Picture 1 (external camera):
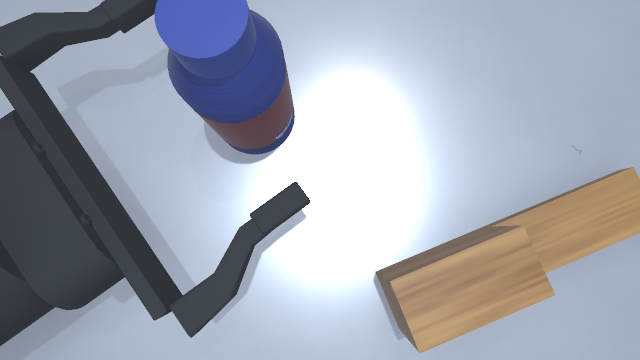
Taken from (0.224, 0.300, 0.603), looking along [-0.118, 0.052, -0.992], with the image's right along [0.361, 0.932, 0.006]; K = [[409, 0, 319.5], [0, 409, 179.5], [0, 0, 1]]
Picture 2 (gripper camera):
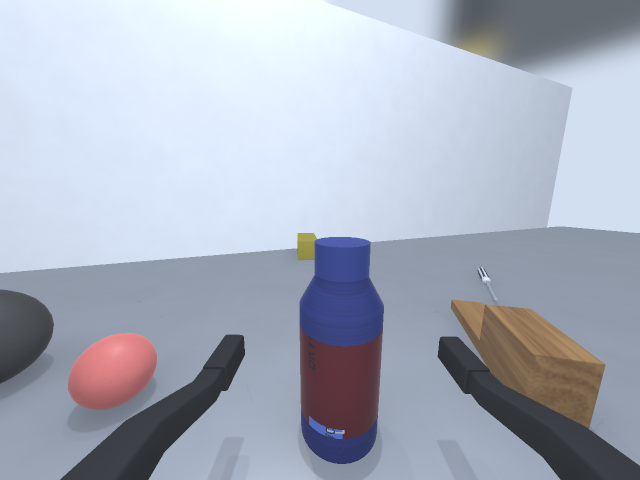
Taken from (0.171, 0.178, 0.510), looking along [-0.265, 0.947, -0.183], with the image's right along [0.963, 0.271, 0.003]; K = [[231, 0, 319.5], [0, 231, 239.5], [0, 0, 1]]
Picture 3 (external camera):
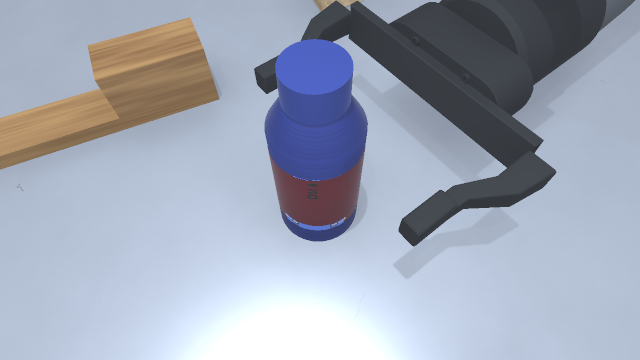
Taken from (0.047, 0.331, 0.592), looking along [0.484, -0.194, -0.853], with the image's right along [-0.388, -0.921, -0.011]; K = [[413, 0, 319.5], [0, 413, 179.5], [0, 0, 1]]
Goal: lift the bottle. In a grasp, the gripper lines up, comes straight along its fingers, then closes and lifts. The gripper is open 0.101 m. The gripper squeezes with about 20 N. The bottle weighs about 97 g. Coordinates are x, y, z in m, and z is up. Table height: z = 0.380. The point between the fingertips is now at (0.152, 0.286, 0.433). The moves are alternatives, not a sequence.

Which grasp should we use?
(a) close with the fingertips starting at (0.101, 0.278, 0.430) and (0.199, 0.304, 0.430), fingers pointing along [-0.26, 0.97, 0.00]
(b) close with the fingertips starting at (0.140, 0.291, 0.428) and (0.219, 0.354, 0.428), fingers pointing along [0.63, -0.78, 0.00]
(a)
